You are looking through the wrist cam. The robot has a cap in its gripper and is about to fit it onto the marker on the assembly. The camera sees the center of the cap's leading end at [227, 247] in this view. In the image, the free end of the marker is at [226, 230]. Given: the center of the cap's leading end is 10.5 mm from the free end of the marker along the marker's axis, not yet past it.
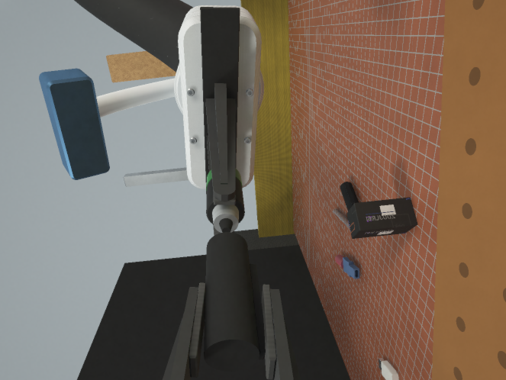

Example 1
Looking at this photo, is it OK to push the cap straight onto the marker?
Yes. It's lined up and straight, so push it straight on.
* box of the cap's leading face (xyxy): [206, 231, 247, 262]
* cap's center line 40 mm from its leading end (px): [230, 335]
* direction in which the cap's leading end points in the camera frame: [-0.04, -0.61, 0.79]
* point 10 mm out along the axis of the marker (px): [227, 246]
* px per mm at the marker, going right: 2.4
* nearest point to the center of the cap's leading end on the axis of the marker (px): [227, 247]
